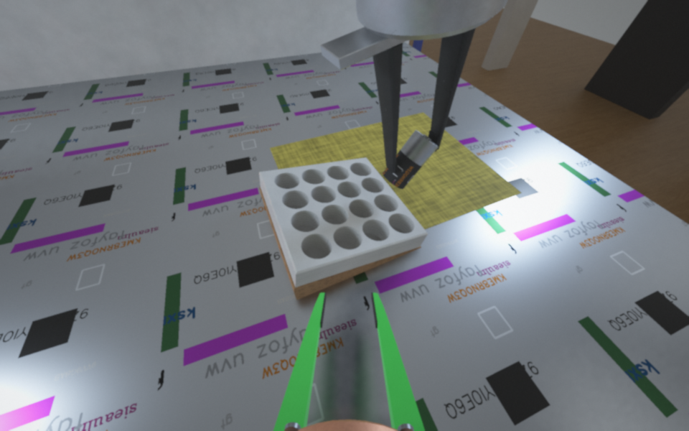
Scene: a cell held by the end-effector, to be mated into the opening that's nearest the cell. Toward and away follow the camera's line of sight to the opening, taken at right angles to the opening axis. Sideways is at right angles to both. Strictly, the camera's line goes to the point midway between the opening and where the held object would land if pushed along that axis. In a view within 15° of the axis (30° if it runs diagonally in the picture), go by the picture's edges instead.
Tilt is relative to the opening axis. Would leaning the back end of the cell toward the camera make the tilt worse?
No
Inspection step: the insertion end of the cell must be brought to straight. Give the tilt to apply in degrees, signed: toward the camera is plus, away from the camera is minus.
-22°
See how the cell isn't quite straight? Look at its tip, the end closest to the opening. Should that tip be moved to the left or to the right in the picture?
Right
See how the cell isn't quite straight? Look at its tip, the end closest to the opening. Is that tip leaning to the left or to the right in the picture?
Left
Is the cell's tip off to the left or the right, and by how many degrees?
The left, 18°
